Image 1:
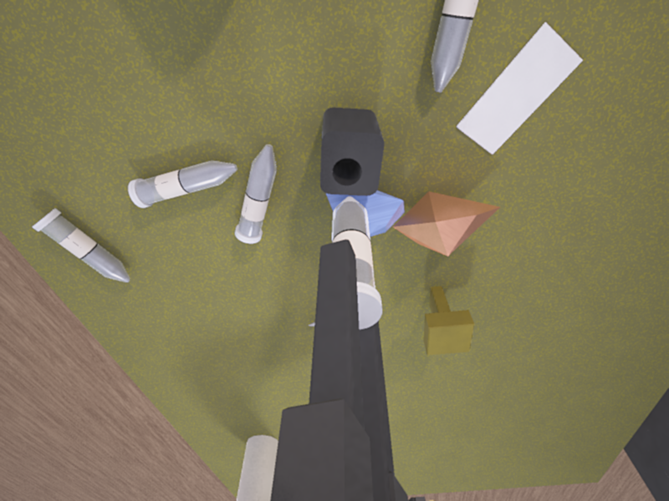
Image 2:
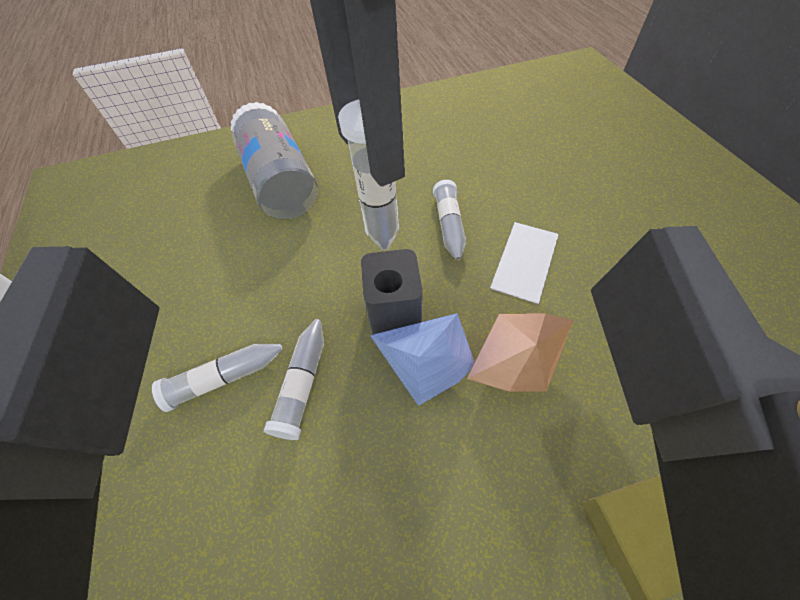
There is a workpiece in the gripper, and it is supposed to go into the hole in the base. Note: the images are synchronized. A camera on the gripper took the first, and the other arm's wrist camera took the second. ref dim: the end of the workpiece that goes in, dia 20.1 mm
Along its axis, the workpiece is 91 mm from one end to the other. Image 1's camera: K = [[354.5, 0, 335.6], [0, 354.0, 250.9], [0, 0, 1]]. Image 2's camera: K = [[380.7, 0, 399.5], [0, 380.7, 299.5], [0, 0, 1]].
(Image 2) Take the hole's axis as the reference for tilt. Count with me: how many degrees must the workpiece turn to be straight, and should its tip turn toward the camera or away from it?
2 degrees, toward the camera.

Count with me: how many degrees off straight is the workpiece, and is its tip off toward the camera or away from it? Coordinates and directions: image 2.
2 degrees, away from the camera.

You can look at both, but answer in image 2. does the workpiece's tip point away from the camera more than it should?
yes
